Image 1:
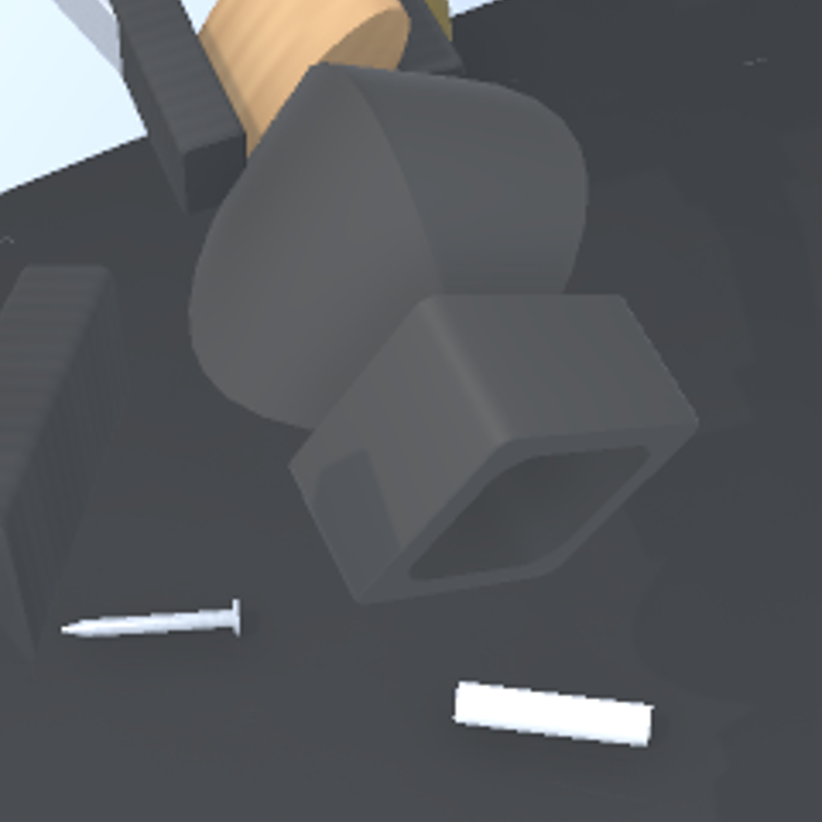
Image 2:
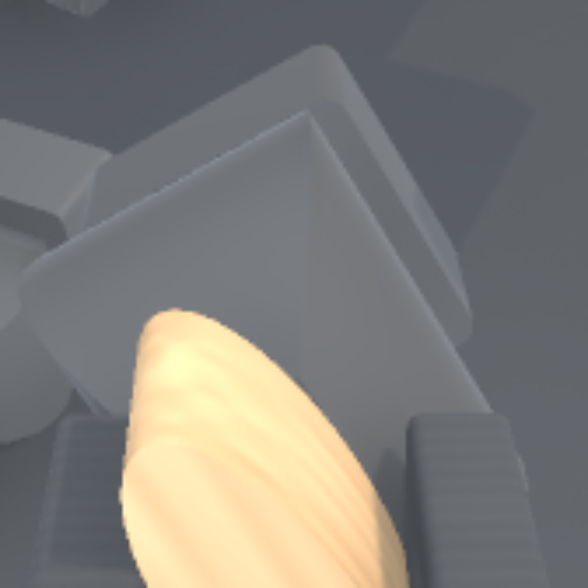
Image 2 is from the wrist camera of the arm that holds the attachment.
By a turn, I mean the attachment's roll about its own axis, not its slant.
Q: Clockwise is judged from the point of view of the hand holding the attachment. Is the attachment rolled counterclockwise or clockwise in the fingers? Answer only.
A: Counterclockwise

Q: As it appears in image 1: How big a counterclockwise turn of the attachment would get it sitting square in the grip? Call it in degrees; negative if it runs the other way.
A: 30

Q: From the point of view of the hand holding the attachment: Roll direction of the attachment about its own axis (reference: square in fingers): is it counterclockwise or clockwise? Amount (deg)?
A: Counterclockwise, 30°

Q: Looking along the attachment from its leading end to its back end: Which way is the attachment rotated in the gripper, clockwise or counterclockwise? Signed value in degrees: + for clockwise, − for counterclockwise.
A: 30
